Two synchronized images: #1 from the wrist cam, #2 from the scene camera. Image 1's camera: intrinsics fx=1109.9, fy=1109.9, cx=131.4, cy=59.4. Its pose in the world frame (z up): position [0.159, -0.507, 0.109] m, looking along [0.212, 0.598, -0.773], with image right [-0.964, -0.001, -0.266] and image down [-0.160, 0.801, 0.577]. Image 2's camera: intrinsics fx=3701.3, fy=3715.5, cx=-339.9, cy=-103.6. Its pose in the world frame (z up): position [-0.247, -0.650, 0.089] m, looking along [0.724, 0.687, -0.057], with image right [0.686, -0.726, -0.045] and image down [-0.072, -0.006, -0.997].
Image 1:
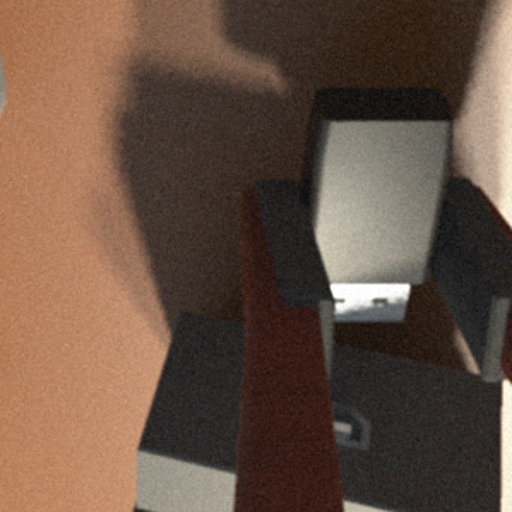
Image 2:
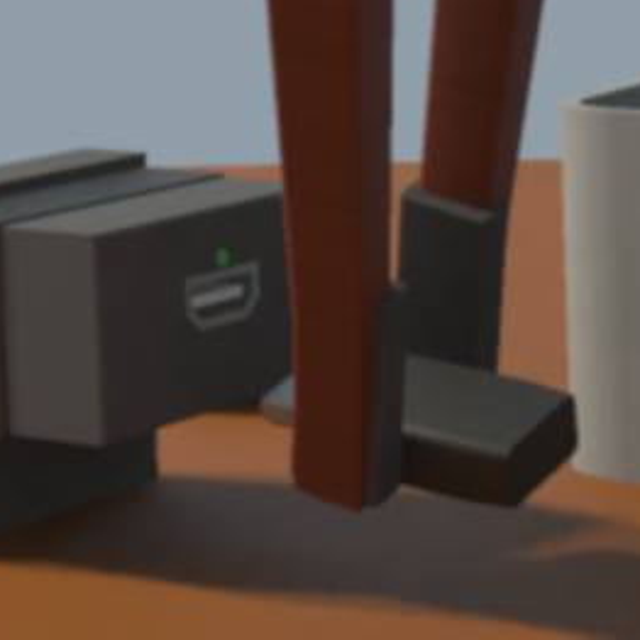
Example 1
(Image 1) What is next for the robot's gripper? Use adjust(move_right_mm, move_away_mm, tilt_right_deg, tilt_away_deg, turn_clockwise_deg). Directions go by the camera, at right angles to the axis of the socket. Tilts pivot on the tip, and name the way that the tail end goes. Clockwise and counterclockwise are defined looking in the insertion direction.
adjust(-3.0, -11.1, 1, -6, 16)
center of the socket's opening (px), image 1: (313, 417)
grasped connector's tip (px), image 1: (352, 311)
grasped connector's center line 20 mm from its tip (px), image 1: (368, 205)
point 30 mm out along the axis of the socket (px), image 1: (336, 280)
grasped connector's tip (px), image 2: (289, 391)
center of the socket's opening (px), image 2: (222, 296)
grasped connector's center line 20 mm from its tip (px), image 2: (423, 423)
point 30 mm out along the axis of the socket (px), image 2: (416, 315)
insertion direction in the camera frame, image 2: [-0.73, -0.01, 0.69]
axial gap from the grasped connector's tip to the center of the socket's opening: 1.23 cm
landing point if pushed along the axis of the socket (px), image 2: (212, 382)
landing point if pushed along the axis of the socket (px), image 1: (343, 363)
